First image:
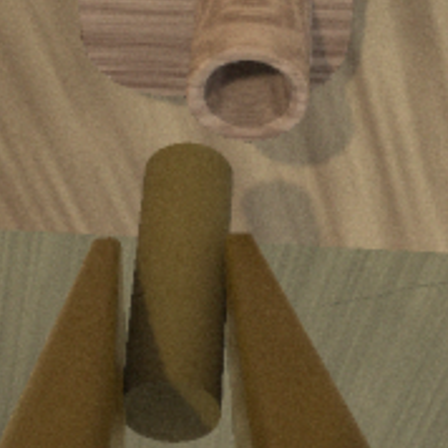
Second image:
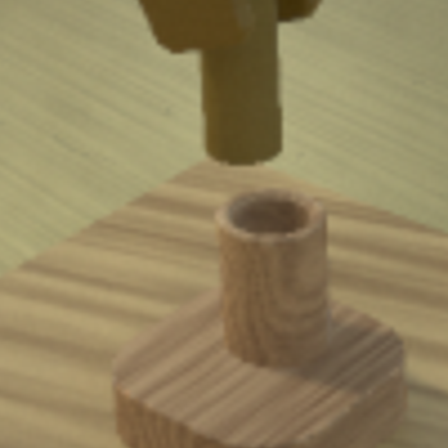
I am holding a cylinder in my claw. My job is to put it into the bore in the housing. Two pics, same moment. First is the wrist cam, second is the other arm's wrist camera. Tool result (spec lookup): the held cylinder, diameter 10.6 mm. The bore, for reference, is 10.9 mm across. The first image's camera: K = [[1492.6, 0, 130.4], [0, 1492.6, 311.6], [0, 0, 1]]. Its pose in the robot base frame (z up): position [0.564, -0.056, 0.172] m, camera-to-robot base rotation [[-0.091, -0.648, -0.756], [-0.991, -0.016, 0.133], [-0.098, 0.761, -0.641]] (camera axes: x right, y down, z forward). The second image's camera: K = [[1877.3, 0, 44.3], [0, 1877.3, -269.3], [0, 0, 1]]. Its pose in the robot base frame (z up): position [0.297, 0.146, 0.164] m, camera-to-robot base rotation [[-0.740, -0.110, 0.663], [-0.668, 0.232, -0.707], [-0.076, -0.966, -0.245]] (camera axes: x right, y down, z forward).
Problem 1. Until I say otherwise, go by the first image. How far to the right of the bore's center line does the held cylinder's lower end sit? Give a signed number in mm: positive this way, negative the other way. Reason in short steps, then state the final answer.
Tip at (188, 175), bore at (247, 98)
Gap along the axis ≈ 12.8 mm
Pushed straight in, it lands at (196, 103)
Its miss has a component of 50.2 px left
Scale that way ≈ 8.07 px/mm
Offset = 50.2 / 8.07 = 6.2 mm
Final answer: -6.2
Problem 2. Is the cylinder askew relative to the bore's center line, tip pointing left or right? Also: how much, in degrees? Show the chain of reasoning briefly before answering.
Tip at (188, 175)
30 mm back along its center line: (173, 372)
If it were straight, that would be at (167, 374)
The difference has a component of 5.3 px right
At about 9.44 px/mm, that's 5.3 / 9.44 = 0.6 mm
Its back end leans asin(0.6 / 30) = 1° that way, so its tip points left
Final answer: 1 degree left
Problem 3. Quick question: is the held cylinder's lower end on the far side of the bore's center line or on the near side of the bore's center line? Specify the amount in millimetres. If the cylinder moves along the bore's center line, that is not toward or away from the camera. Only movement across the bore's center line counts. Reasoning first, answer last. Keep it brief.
The first image: tip at (188, 175), bore at (247, 98)
The second image: tip at (243, 147), bore at (271, 212)
Let g be the gap along the axis, d the offset away from the first image's camera, and s the offset to the right in the first image
s ≈ -6.2 mm
In the first image it looks 9.4 mm out along the axis: 0.66 g + 0.75 d + 0.02 s = 9.4
In the second image it looks 8.6 mm out along the axis: 0.88 g - 0.33 d + 0.35 s = 8.6
Solving: g = 12.8 mm, d = 1.5 mm
Final answer: 1.5 mm to the far side
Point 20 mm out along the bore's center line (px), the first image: (238, 215)
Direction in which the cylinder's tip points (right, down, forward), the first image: [0.08, -0.75, 0.65]
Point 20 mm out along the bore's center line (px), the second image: (264, 81)
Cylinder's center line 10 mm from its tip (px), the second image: (240, 79)
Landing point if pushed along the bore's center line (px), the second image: (248, 233)
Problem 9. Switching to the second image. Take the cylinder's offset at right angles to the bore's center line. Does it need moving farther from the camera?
Yes.
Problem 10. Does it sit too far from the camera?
No.
